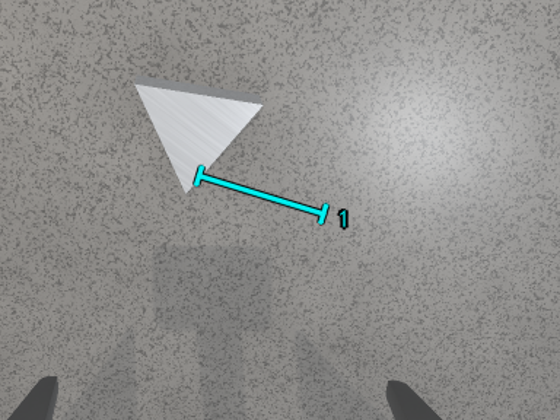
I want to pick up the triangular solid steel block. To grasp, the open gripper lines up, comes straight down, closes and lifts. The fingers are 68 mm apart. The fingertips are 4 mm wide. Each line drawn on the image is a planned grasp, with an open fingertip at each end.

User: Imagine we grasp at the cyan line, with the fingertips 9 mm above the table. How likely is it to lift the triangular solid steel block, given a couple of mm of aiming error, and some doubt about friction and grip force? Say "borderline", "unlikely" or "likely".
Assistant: unlikely
